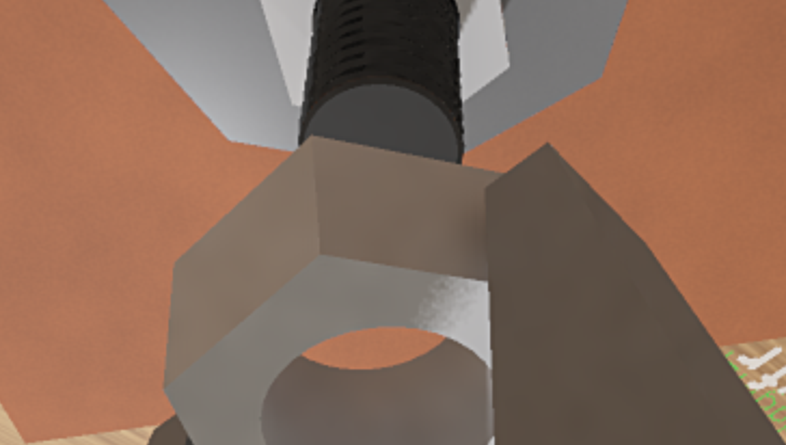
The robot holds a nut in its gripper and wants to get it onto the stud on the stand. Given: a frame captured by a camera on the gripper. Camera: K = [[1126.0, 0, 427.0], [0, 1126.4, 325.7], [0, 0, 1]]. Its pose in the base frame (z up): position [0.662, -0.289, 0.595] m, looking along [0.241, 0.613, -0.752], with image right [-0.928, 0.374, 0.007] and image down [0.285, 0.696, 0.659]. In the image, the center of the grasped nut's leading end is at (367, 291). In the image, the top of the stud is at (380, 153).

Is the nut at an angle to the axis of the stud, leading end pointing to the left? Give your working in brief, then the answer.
Leading end at (367, 291)
10 mm back along its center line: (376, 362)
If it were straight, that would be at (363, 362)
The difference has a component of 12.0 px to the right
At about 11.12 px/mm, that's 12.0 / 11.12 = 1.1 mm
Its rear end leans asin(1.1 / 10) = 6° that way, so its leading end points to the left
So: yes
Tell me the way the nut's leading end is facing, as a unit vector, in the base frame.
[0.10, -0.04, -0.99]
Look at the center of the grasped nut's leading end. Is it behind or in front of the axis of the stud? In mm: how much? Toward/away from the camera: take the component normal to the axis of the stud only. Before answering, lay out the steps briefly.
Leading end at (367, 291), stud at (380, 153)
Gap along the axis ≈ 28.6 mm
Pushed straight on, it lands at (375, 134)
Its miss has a component of 18.6 px toward the viewer
Scale that way ≈ 7.36 px/mm
Offset = 18.6 / 7.36 = 2.5 mm
So: 2.5 mm in front
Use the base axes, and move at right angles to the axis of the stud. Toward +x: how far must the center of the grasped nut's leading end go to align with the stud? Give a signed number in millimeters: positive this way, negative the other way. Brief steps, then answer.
Move to the right ≈ 0.7 mm, along [-0.90, 0.44, 0.00]
Move away from the viewer ≈ 2.5 mm, along [0.44, 0.90, 0.00]
x: 0.7 × -0.9 + 2.5 × 0.44 = 0.5 mm
So: +0.5
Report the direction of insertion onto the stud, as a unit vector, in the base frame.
[0.00, 0.00, -1.00]
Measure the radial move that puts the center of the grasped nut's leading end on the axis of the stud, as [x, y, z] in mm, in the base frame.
[0.5, 2.6, 0.0]
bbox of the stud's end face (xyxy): [303, 84, 457, 216]
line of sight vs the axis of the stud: 33 degrees
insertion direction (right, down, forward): [-0.01, -0.66, 0.75]
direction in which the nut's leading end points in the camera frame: [-0.12, -0.66, 0.75]
